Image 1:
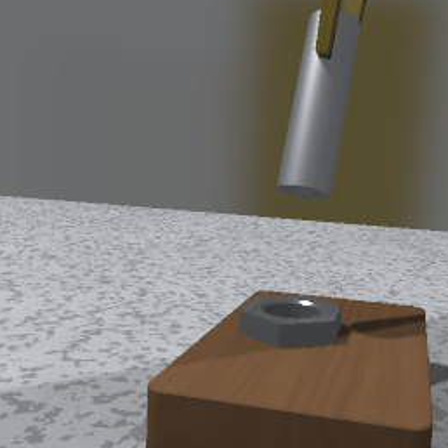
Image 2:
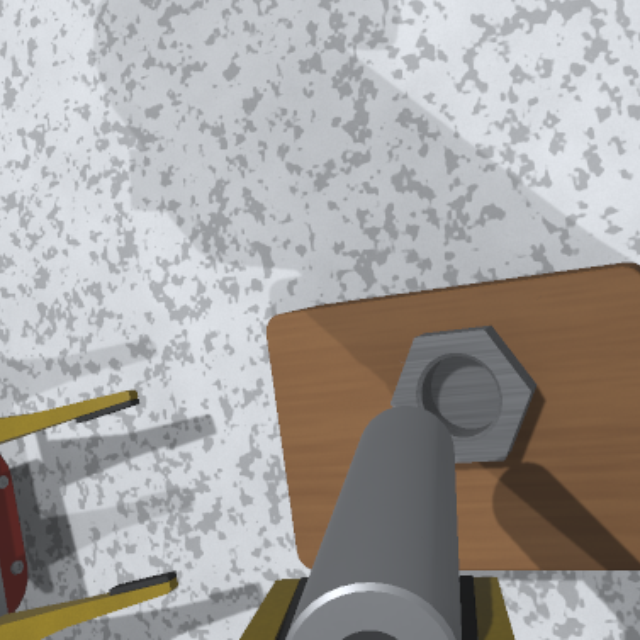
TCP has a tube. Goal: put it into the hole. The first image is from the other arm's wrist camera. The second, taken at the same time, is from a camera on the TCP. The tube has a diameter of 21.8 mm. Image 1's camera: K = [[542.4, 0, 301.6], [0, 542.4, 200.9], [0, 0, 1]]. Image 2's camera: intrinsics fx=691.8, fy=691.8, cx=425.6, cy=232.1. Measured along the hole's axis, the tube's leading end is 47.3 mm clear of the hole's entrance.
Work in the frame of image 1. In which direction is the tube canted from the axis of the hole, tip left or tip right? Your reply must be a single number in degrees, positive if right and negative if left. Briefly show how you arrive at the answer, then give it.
Tip at (303, 192)
50 mm back along its center line: (324, 76)
If it were straight, that would be at (310, 64)
The difference has a component of 16.0 px right
At about 2.48 px/mm, that's 16.0 / 2.48 = 6.5 mm
Its back end leans asin(6.5 / 50) = 7° that way, so its tip points left
Answer: -7

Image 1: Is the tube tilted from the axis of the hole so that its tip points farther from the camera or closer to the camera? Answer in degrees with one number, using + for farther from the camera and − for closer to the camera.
-16

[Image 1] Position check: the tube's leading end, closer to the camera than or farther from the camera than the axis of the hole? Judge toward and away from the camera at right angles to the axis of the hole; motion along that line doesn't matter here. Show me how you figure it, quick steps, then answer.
Image 1: tip at (303, 192), hole at (292, 308)
Image 2: tip at (406, 453), hole at (458, 397)
Let g be the gap along the axis, d the offset away from image 1's camera, and s the offset to the right in image 1
s ≈ 2.0 mm
In image 1 it looks 45.6 mm out along the axis: 0.96 g + 0.28 d = 45.6
In image 2 it looks 16.9 mm out along the axis: 0.36 g - 0.87 d + 0.33 s = 16.9
Solving: g = 47.2 mm, d = 0.9 mm
Answer: Farther
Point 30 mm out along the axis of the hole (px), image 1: (296, 234)
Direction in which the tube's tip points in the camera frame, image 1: [-0.18, 0.97, -0.18]
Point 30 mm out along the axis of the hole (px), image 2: (424, 425)
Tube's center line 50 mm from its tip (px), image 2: (388, 567)
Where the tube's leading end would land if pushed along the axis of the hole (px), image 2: (463, 403)
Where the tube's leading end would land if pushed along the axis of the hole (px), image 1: (297, 307)

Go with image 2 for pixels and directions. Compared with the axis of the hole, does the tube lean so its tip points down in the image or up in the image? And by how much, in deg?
Up, 1°

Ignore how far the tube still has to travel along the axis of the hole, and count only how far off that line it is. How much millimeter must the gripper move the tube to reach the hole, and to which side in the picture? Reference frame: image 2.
1.6 mm to the left

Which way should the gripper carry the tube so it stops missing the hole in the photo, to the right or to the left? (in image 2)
It should carry it to the left.
